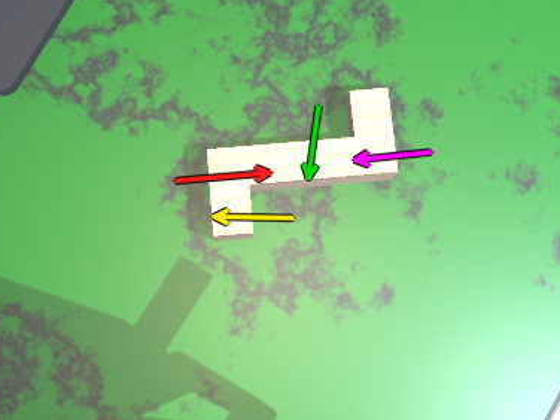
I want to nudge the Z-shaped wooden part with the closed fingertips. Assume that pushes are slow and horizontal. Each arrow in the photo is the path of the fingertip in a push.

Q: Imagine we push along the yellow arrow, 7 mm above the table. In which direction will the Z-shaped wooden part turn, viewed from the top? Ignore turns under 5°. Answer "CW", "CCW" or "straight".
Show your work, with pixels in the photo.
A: The push goes from (292, 217) to (214, 216).
In the photo, it goes mostly left.
The center of mass is at (301, 164).
The push's line passes below the center of mass.
Pushing left, below the center of mass, turns it clockwise.
Answer: CW
